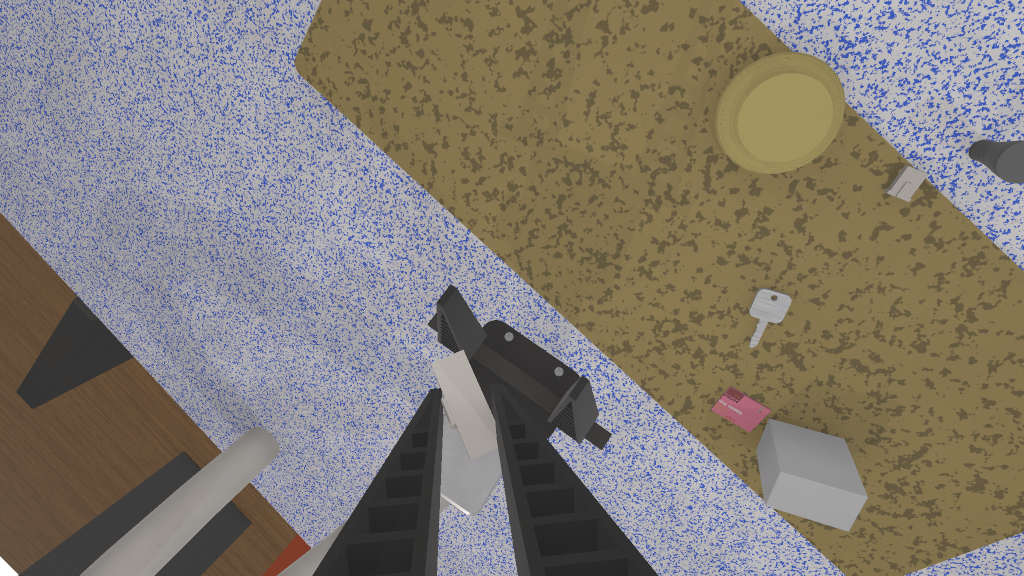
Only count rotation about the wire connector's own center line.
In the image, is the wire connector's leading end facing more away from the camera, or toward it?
Away
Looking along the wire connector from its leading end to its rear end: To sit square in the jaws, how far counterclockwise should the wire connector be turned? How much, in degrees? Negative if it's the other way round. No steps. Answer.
20
